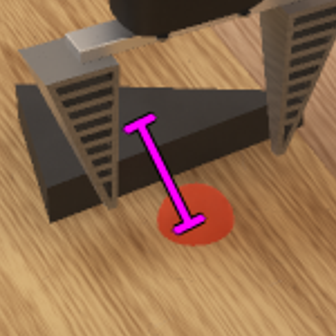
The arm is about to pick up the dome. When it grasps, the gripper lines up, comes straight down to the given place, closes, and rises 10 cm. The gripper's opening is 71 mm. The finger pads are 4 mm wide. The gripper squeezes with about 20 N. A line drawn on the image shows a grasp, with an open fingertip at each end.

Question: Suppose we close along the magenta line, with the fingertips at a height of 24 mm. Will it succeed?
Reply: No
